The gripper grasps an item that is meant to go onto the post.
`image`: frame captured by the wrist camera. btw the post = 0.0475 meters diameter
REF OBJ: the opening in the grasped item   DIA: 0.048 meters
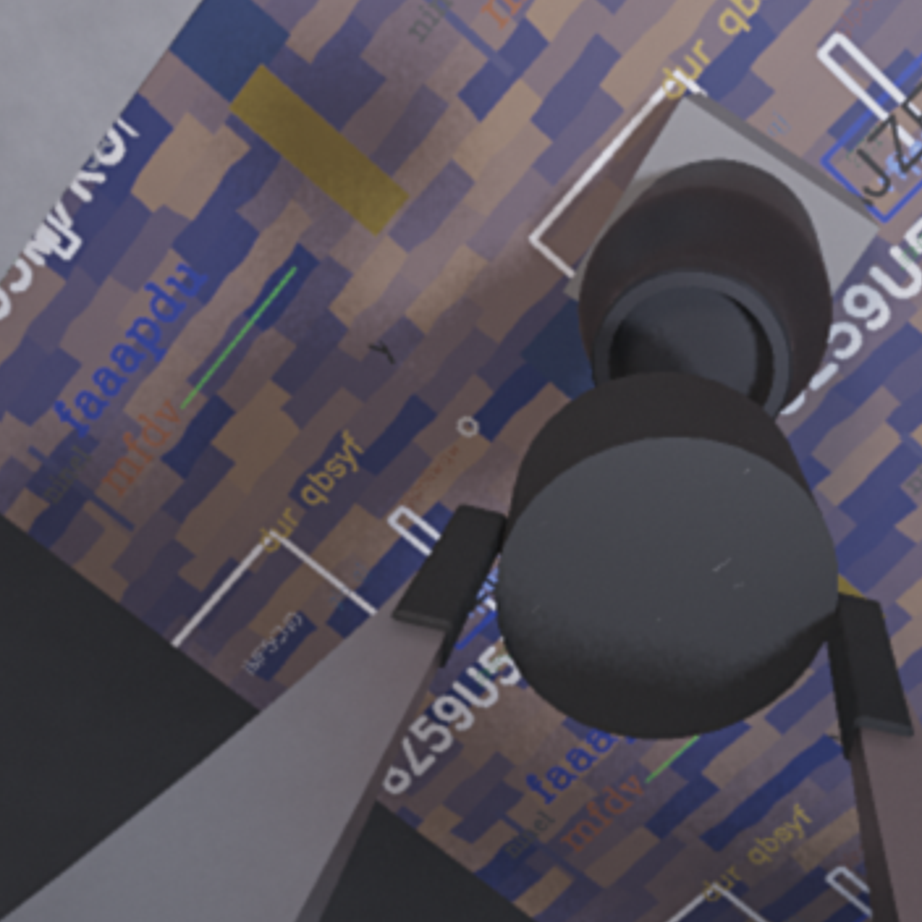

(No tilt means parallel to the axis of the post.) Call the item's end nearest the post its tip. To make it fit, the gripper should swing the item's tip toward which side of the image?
Right
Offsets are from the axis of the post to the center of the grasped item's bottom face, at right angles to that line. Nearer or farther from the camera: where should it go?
nearer
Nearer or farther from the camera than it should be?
farther
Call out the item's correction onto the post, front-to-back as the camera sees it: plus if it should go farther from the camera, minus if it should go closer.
-7.0 mm
